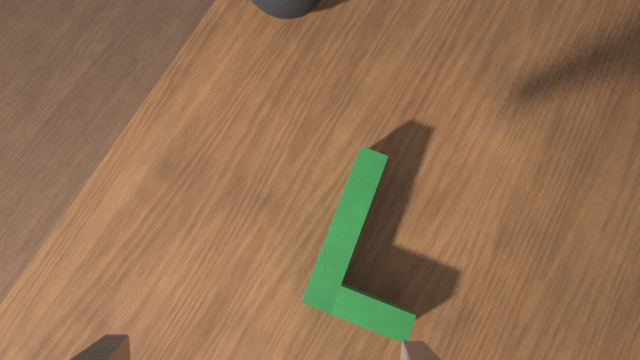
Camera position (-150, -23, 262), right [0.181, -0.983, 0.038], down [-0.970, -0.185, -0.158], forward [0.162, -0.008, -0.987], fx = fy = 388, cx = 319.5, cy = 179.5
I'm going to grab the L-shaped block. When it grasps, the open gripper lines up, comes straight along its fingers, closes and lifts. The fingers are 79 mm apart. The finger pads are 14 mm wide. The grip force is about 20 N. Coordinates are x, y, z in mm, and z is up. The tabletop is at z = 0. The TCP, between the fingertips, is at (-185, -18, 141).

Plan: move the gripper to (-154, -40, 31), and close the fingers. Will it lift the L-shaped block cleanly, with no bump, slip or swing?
No.
